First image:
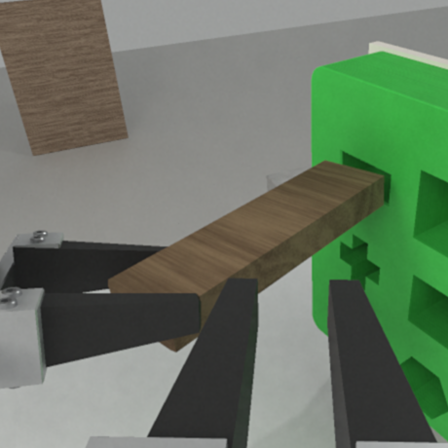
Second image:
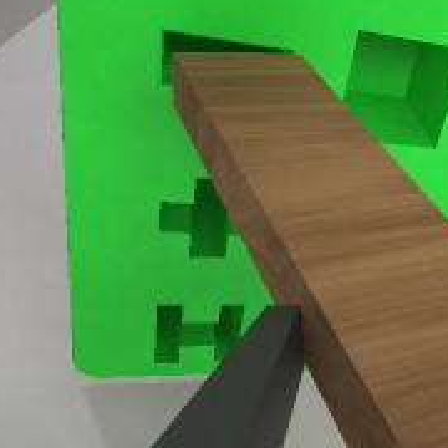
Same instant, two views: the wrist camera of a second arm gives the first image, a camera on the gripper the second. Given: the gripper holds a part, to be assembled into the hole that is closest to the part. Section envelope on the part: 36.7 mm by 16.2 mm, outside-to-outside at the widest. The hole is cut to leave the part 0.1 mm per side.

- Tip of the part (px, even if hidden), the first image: [354, 181]
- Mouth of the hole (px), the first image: [363, 177]
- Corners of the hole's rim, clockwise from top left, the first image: [341, 151], [389, 175], [387, 204], [340, 178]
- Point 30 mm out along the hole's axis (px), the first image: [319, 194]
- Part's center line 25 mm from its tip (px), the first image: [325, 199]
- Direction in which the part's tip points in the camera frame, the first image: [0.66, -0.42, 0.62]
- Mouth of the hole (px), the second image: [227, 69]
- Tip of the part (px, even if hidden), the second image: [237, 77]
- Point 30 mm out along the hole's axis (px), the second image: [234, 114]
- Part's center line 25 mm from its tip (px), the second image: [264, 117]
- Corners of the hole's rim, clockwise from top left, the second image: [163, 32], [292, 53], [284, 102], [160, 85]
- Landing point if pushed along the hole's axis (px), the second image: [235, 66]
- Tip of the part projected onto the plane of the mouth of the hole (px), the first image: [366, 176]

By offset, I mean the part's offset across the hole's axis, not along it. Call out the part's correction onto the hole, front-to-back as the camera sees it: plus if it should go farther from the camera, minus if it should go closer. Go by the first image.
+2.4 mm

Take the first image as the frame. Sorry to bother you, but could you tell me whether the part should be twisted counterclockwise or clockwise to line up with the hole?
Clockwise

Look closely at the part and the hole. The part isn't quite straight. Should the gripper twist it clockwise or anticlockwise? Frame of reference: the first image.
clockwise

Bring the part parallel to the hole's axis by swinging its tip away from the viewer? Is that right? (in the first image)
No

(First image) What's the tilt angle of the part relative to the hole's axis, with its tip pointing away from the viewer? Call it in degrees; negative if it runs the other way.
11

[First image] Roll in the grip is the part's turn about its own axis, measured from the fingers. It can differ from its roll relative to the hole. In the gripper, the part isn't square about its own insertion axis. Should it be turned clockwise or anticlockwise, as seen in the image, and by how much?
anticlockwise, 14°

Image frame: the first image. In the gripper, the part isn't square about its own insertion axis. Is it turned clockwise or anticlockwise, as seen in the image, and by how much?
clockwise, 14°

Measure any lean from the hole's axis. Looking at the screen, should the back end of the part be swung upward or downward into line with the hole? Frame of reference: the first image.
upward

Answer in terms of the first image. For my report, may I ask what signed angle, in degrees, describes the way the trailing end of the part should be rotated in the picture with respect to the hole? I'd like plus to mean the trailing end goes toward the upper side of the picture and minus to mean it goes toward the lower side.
+7°
